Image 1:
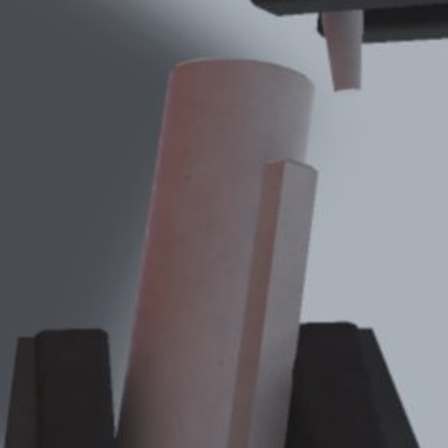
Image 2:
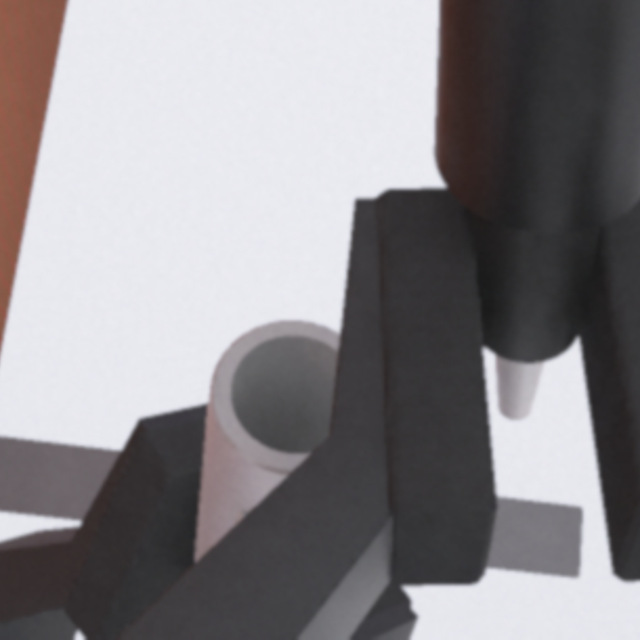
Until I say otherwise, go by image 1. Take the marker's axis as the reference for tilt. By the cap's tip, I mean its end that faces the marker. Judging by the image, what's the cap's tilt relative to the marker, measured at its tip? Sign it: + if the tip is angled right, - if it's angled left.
10°

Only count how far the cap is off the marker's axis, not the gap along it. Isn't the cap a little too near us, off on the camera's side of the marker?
Yes

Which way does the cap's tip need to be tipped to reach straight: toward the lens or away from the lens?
Toward the lens, by 3°.

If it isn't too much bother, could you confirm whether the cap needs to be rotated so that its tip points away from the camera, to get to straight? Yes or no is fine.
No

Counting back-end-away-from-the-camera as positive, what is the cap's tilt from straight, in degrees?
-3 degrees

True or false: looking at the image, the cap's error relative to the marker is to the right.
False

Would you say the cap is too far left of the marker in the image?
Yes
